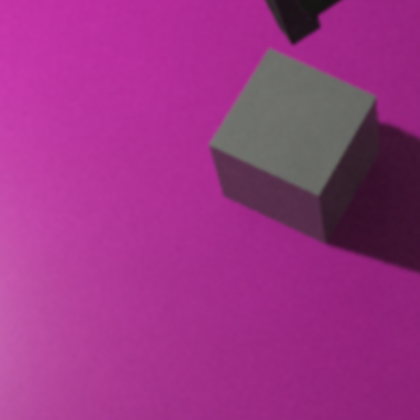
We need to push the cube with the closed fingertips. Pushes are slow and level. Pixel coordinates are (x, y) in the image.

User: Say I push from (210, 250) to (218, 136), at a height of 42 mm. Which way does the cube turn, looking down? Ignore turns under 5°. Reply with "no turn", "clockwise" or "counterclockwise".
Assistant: clockwise
